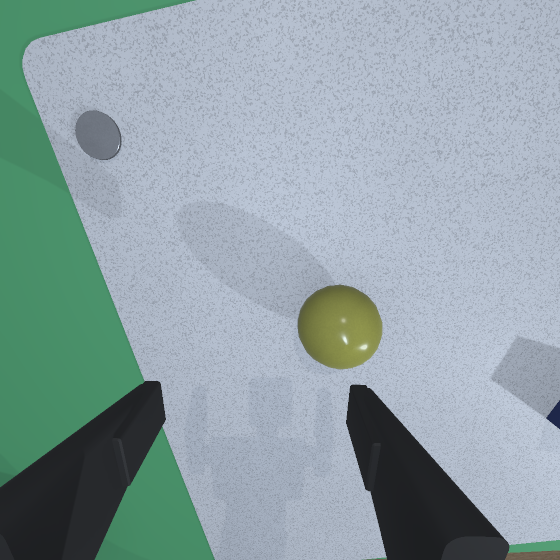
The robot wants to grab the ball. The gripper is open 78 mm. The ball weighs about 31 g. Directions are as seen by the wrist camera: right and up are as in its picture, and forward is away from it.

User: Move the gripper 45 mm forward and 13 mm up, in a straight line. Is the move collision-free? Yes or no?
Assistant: No

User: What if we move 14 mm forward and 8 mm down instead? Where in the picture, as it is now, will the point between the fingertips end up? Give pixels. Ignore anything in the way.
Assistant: [258, 405]

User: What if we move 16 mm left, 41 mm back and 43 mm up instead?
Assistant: [177, 313]
